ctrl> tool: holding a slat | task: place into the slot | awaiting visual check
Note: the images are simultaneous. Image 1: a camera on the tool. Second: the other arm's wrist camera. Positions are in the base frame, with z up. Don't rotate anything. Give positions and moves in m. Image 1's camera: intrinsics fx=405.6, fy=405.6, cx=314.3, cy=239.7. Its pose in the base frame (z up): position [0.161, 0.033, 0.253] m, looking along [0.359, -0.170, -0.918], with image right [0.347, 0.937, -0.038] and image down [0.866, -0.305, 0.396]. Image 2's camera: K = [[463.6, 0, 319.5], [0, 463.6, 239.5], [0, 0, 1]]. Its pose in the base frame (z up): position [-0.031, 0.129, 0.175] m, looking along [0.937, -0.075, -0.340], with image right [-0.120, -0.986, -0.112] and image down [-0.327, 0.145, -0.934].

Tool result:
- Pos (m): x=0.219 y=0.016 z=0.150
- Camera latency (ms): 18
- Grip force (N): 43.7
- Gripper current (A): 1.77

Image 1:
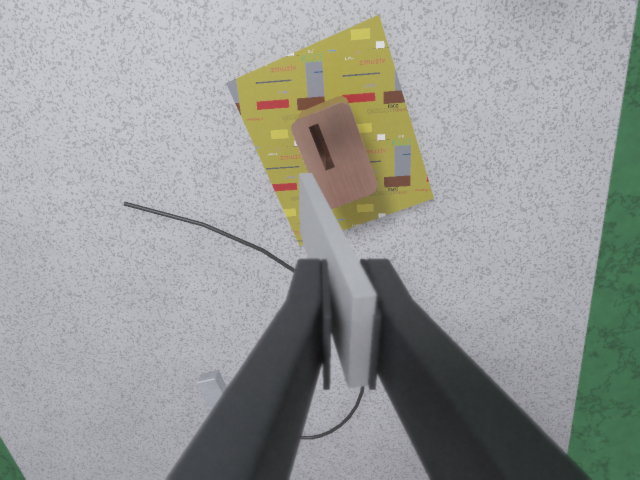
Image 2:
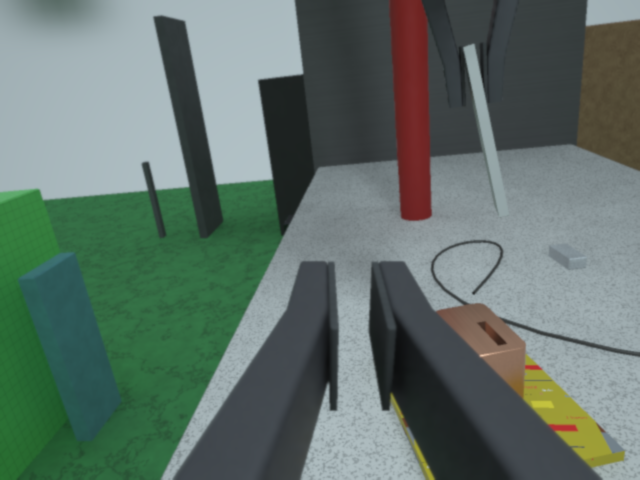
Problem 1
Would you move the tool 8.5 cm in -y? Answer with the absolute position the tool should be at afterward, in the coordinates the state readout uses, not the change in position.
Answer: x=0.219 y=-0.069 z=0.150
